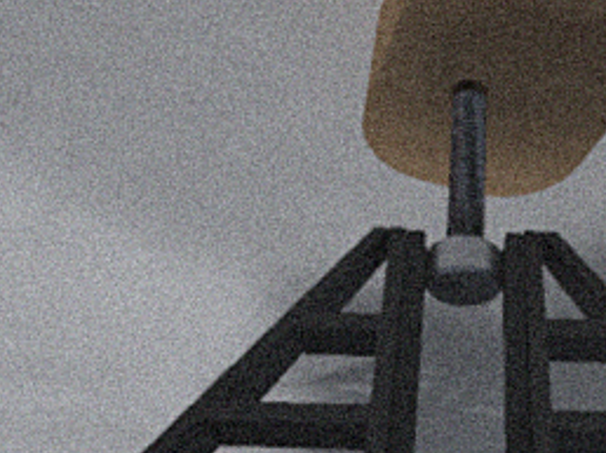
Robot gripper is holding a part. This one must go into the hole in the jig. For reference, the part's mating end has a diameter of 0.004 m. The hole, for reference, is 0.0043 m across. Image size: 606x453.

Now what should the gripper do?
It's lined up and straight, so guide it straight in.
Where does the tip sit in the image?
[469, 101]
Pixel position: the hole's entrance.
[470, 95]
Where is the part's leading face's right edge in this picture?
[486, 102]
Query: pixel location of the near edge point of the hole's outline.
[470, 82]
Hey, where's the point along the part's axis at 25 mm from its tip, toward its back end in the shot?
[463, 289]
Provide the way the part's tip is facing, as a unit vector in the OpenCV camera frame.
[0.03, -0.78, 0.62]
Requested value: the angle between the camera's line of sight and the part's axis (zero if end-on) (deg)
45°
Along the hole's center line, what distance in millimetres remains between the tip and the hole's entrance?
1.1 mm
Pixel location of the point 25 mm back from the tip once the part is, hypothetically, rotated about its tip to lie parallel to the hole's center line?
[464, 289]
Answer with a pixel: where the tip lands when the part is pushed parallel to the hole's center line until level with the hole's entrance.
[469, 95]
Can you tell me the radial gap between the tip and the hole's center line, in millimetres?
0.1 mm
